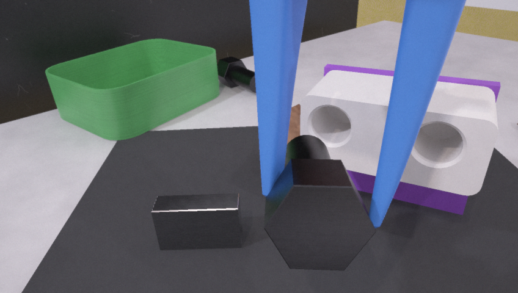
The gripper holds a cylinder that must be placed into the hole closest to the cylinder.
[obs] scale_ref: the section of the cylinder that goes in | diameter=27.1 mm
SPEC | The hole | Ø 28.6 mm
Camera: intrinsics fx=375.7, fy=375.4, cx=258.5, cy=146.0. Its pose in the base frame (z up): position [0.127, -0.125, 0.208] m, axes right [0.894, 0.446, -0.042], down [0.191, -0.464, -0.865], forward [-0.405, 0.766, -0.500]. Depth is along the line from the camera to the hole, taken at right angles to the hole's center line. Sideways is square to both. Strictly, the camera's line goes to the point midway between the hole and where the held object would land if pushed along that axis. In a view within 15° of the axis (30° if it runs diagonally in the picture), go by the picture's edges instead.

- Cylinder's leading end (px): (305,156)
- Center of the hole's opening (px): (329,126)
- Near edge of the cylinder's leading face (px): (316,137)
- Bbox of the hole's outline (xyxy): [310, 107, 350, 144]
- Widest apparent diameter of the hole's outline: 42 px
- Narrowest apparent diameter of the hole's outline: 36 px
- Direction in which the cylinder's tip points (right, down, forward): [0.05, -0.34, 0.94]
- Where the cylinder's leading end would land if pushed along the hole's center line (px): (327,126)
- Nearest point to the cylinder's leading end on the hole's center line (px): (308,156)
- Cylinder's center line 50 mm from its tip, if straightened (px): (270,204)
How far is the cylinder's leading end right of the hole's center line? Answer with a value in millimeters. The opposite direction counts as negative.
-1
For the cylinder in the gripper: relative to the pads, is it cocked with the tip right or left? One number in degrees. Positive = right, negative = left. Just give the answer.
-25
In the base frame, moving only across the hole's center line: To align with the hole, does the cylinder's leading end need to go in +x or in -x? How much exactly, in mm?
+x, 2 mm
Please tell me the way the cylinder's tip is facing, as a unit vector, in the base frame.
[-0.40, 0.90, -0.18]
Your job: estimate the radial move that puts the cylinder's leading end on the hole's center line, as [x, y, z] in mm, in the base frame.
[1.5, 0.0, -0.1]
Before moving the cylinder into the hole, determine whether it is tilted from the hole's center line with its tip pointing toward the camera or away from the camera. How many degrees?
Away, 21°
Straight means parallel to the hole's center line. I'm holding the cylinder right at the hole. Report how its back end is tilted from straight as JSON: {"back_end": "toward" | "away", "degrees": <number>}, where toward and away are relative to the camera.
{"back_end": "toward", "degrees": 21}
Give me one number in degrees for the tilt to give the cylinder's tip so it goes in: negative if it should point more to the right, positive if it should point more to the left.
-16°
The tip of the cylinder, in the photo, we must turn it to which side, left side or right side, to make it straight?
right
